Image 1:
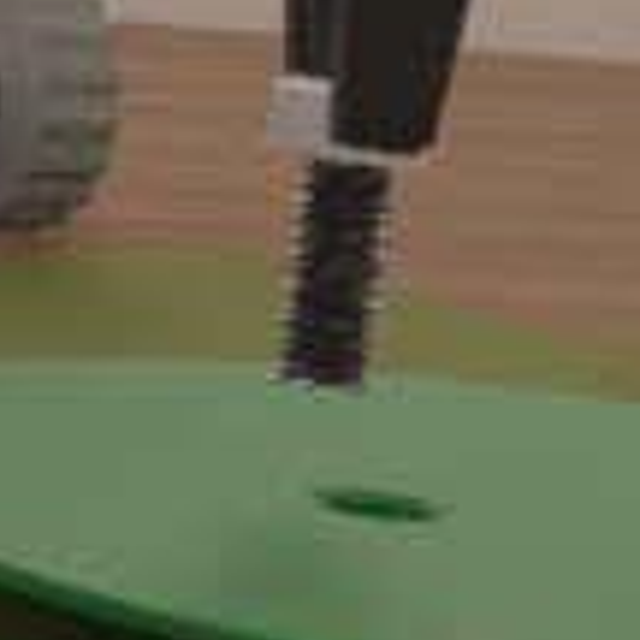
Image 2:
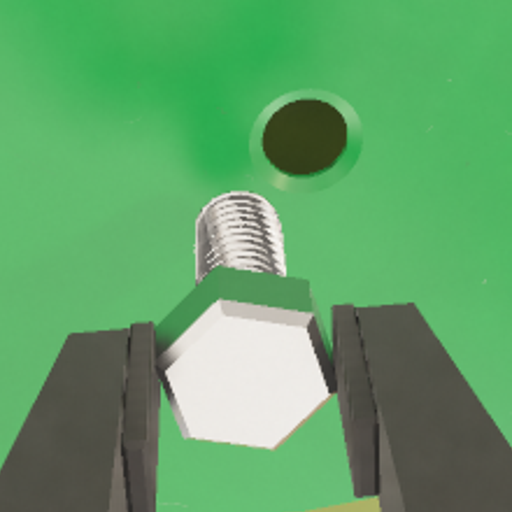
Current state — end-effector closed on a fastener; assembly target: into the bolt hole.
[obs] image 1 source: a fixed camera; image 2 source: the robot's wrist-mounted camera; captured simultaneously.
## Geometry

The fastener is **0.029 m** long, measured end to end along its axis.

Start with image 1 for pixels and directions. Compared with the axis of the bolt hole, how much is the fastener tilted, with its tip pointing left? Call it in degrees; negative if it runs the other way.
-1
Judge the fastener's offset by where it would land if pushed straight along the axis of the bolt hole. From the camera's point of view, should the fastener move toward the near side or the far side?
Toward the near side.
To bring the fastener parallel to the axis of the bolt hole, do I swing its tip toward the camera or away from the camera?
away
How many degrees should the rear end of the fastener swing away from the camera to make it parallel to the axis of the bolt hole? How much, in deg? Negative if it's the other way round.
-4
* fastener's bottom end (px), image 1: (320, 385)
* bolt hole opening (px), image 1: (377, 505)
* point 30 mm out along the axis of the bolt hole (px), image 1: (422, 189)
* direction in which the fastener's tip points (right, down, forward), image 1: [-0.13, 0.99, 0.06]
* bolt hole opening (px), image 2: (306, 142)
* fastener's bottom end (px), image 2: (238, 226)
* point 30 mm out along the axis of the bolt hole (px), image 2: (352, 274)
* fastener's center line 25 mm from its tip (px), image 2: (246, 358)
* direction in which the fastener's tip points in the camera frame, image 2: [-0.11, -0.32, 0.94]
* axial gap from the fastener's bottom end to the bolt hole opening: 0.0091 m
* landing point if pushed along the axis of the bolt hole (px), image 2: (230, 188)
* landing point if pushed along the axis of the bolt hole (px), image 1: (307, 479)
